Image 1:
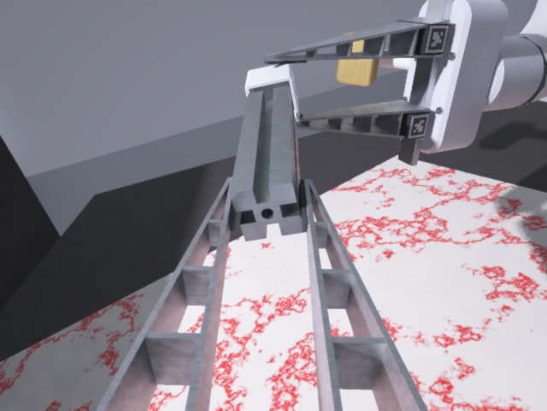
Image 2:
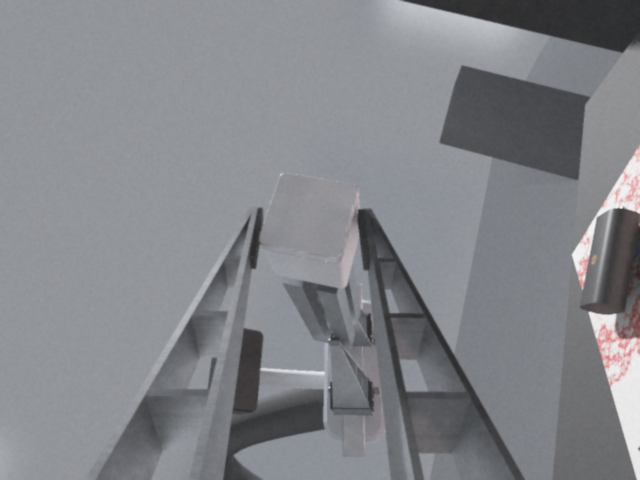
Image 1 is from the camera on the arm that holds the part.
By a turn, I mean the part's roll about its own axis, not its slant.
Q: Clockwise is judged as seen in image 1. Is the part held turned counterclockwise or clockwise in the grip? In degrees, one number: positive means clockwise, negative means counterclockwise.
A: -14
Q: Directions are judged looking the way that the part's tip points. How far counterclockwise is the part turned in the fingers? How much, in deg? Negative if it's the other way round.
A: 14
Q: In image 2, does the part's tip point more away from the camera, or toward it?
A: Toward
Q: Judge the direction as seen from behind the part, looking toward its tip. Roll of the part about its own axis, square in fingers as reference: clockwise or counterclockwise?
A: Counterclockwise
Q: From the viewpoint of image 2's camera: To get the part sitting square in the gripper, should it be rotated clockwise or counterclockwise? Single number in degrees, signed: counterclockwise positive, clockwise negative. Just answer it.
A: 14
